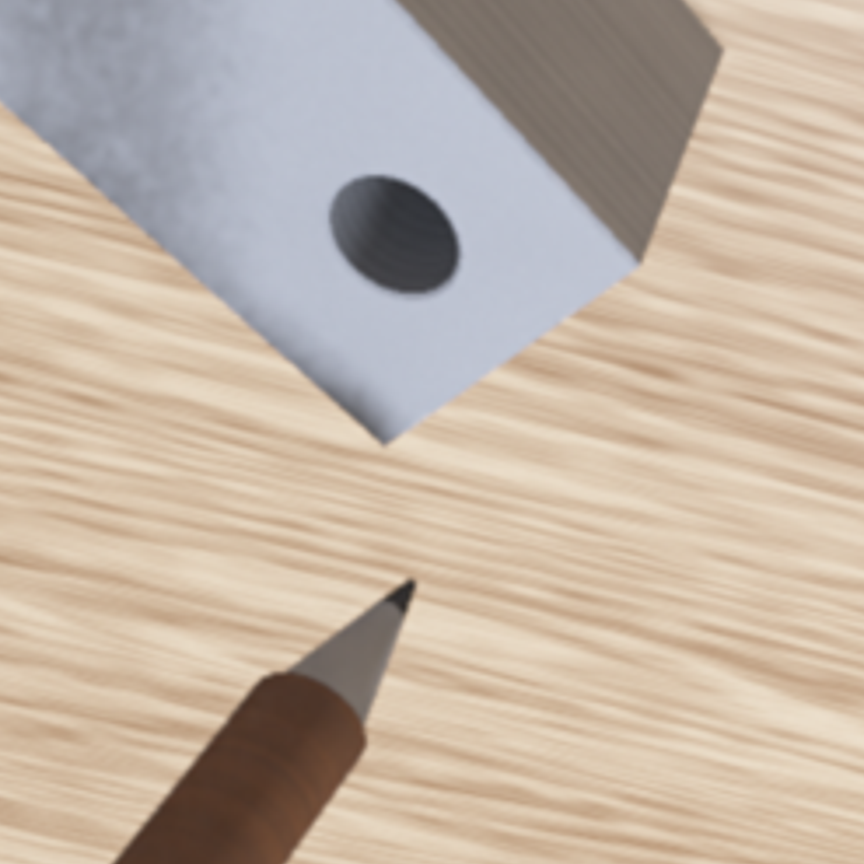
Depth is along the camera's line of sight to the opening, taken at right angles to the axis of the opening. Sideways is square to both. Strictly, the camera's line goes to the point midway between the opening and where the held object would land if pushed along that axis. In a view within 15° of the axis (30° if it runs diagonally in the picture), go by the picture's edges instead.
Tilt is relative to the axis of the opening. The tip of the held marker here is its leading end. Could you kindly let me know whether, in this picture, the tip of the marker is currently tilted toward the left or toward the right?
The tip is tilted toward the right.
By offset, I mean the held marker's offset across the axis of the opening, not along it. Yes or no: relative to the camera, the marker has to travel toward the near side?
Yes
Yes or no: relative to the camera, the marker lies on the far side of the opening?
Yes
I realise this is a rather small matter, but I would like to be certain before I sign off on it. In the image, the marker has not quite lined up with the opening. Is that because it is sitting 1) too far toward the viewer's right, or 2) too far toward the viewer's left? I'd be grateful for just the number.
1
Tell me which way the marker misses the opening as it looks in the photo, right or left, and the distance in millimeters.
Right, 18.2 millimeters
